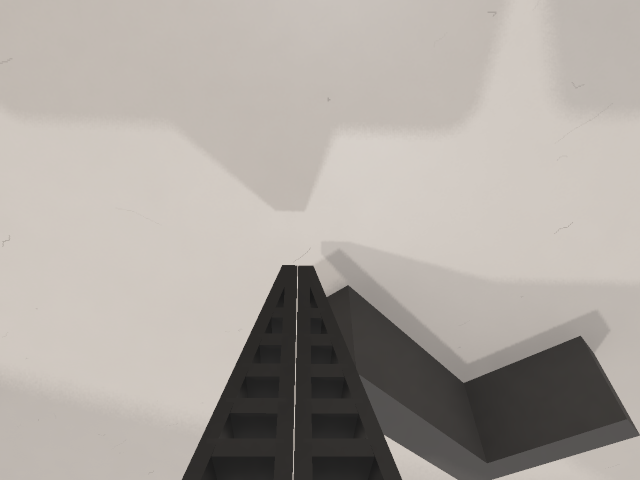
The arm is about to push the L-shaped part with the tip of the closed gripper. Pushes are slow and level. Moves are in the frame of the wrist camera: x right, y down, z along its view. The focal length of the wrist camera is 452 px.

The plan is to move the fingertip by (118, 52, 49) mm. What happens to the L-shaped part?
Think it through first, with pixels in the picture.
The push goes from (297, 271) to (625, 403).
In the picture, it goes mostly right.
The center of mass is at (459, 399).
The push's line passes above the center of mass.
Pushing right, above the center of mass, turns it clockwise.
Answer: It slides, and turns clockwise by about 20° (seen from above).

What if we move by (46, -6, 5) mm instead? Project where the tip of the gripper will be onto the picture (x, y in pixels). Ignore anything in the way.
(466, 247)
